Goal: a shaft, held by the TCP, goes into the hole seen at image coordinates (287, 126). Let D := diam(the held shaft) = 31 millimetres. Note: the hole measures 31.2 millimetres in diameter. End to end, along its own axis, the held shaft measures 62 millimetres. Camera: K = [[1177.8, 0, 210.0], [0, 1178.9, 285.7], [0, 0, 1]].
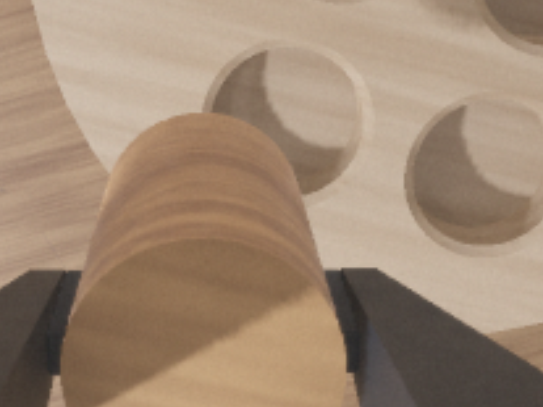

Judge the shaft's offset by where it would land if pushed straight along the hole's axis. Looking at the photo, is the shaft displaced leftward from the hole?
Yes

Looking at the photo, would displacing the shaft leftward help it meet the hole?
No
